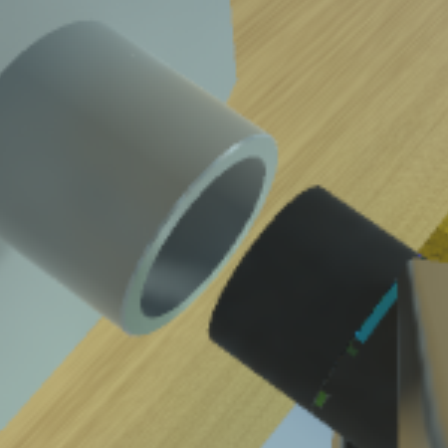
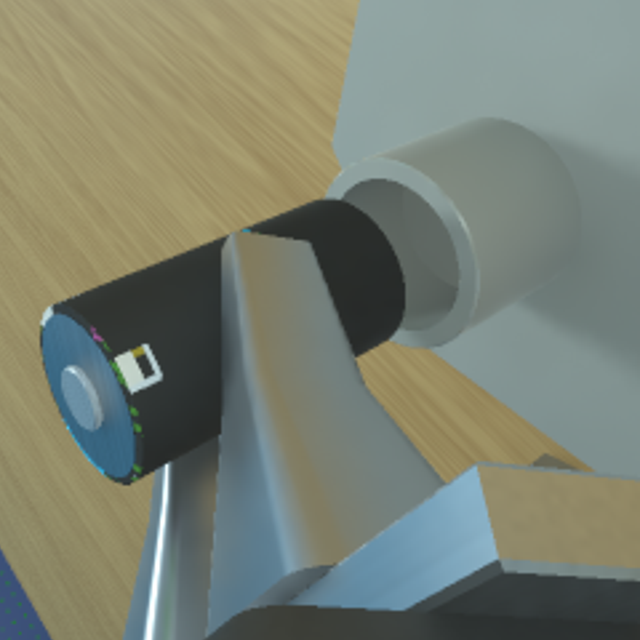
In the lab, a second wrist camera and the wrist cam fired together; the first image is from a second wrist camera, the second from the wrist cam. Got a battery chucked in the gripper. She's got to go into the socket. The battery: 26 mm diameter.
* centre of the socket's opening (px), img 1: x=205, y=238
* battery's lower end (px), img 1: x=266, y=262
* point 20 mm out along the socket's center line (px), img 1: x=321, y=320
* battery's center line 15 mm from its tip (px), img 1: x=354, y=325
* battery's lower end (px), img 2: x=344, y=272
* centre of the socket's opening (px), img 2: x=391, y=255
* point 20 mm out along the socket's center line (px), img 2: x=306, y=296
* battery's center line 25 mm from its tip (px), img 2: x=229, y=327
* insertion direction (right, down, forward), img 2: [0.79, -0.31, 0.52]
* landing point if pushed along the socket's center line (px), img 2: x=381, y=255
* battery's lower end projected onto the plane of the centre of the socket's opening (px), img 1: x=213, y=225

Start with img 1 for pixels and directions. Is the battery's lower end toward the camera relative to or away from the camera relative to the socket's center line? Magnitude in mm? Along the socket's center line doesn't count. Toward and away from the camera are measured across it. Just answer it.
0.5 mm toward

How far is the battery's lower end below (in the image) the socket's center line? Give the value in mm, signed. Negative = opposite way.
-2.1

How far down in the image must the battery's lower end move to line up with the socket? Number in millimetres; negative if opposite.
2.1

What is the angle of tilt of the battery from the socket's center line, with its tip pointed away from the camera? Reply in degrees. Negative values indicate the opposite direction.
0

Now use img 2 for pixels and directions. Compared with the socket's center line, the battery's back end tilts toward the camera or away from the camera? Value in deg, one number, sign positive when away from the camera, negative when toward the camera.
0
